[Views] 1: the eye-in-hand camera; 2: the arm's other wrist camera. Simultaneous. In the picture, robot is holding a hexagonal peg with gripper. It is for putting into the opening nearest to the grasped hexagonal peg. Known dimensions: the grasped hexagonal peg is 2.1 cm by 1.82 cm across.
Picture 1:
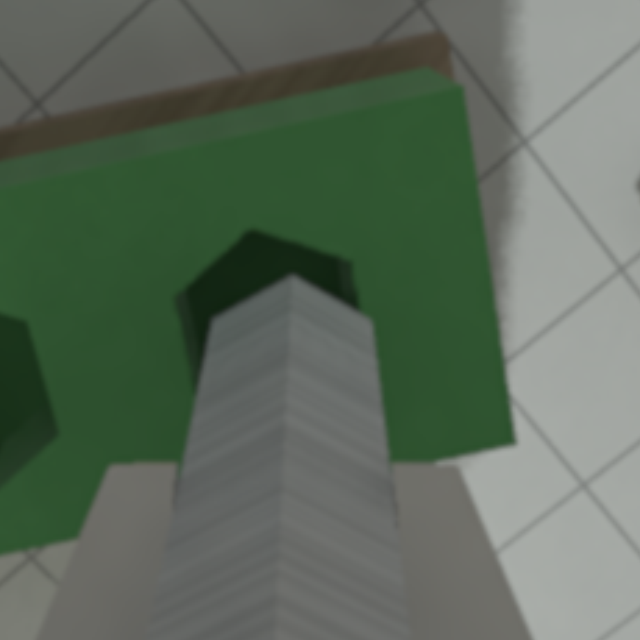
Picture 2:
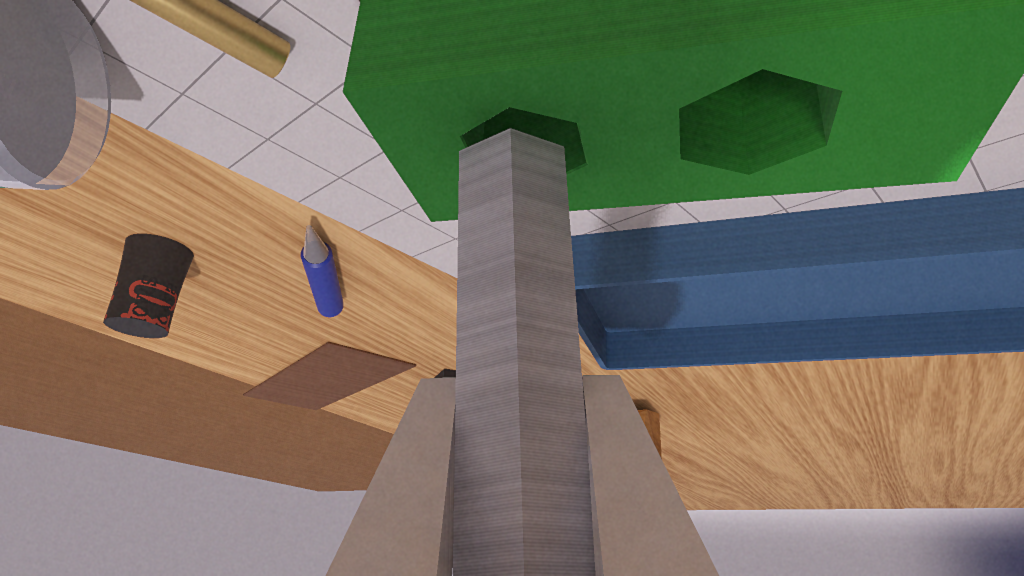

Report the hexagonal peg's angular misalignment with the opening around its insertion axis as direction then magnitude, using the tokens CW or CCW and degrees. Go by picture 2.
CW 12
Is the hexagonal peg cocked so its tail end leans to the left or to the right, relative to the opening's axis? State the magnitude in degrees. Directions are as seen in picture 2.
right, 4°
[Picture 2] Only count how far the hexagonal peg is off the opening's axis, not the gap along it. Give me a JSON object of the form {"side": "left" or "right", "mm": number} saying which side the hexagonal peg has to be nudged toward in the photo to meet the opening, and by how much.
{"side": "right", "mm": 2.2}
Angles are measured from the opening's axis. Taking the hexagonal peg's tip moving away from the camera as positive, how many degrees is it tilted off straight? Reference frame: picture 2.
4°
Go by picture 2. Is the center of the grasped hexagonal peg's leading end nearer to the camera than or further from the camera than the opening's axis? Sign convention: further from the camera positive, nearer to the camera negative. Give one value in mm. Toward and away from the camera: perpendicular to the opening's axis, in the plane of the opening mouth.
-2.5
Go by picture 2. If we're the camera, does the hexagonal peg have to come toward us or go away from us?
away from us
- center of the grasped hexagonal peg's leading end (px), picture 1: (292,363)
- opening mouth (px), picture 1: (272,329)
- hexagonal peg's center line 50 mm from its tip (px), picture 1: (284,566)
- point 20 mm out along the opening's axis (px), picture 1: (281,377)
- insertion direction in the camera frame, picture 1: [-0.06, -0.38, 0.92]
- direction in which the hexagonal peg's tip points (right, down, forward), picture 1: [0.02, -0.43, 0.90]
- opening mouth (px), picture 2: (525,150)
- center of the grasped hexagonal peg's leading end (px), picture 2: (512,167)
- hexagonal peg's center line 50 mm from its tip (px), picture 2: (521,442)
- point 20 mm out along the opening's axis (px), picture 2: (520,245)
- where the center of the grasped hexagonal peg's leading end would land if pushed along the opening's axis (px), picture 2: (514,142)
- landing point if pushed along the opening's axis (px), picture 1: (289,350)
